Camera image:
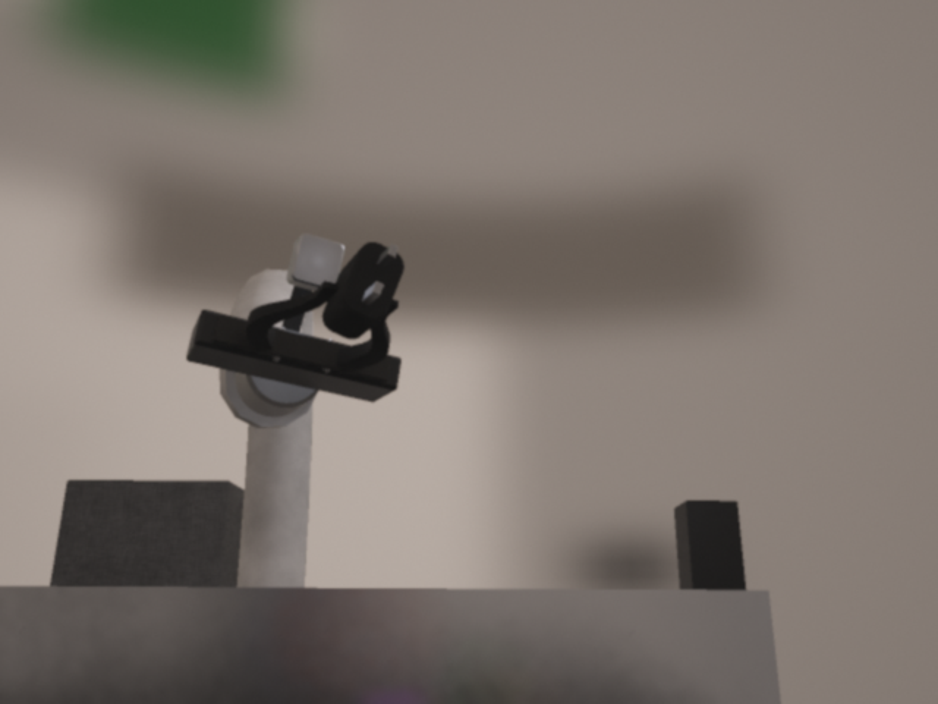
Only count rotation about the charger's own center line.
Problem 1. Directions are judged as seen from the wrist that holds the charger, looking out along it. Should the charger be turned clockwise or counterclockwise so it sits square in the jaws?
clockwise
